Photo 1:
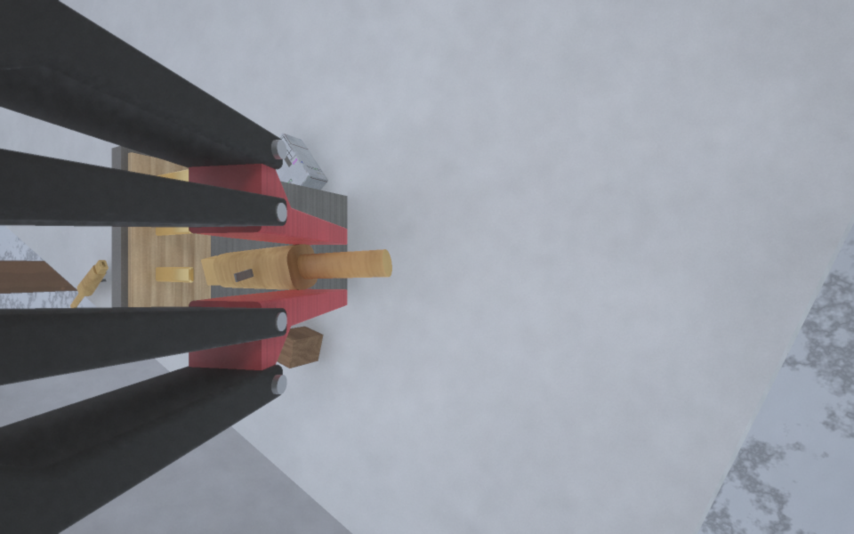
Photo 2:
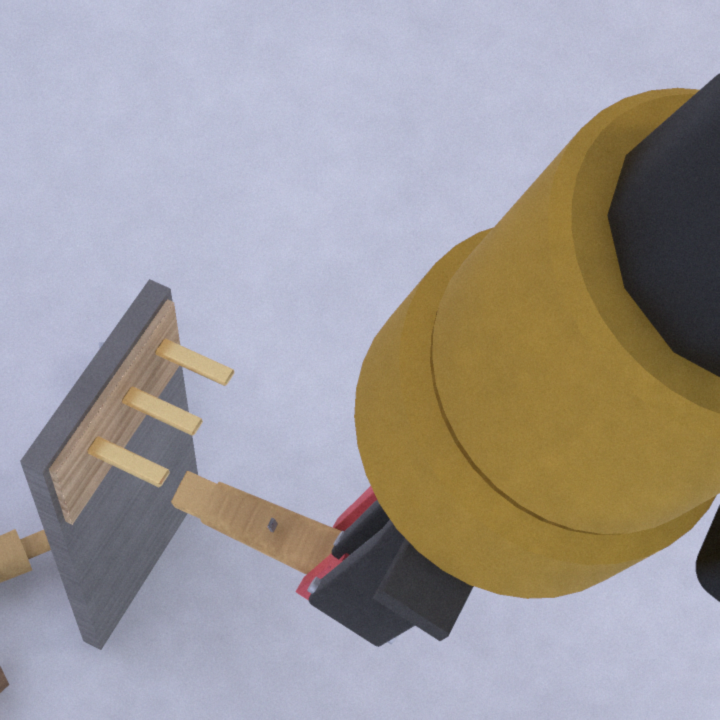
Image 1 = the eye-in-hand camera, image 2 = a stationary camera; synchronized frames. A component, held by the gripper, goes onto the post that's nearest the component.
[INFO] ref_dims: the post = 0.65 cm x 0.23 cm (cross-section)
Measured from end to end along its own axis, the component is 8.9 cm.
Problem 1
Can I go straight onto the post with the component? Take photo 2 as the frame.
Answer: Not yet. Twist the component 14 degrees clockwise, as seen from its rear end. Shift the component 0.6 mm toward the top of the picture and 5.9 mm to the near side. Then guide it straight on.

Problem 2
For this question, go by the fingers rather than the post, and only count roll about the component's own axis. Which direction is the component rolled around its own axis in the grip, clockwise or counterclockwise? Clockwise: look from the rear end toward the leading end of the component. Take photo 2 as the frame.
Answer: counterclockwise
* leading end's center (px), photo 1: (211, 270)
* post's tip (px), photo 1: (192, 274)
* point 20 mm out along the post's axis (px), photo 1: (222, 275)
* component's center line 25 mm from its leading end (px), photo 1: (251, 268)
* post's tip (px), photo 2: (165, 479)
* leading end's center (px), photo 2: (180, 488)
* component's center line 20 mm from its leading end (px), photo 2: (238, 515)
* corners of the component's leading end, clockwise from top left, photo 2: (186, 469), (190, 475), (174, 507), (170, 502)
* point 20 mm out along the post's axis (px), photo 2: (222, 506)
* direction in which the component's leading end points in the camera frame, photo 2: [-0.90, -0.38, 0.20]
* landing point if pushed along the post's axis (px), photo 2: (169, 483)
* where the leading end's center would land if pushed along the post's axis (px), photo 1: (205, 270)

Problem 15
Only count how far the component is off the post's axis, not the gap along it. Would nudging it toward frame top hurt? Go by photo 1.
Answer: Yes

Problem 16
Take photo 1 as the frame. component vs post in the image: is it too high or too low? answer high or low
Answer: high

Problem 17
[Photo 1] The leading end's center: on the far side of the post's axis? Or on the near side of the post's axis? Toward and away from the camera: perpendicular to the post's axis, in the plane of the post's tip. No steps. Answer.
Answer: far side

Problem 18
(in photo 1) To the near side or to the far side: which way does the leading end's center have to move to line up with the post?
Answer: near side
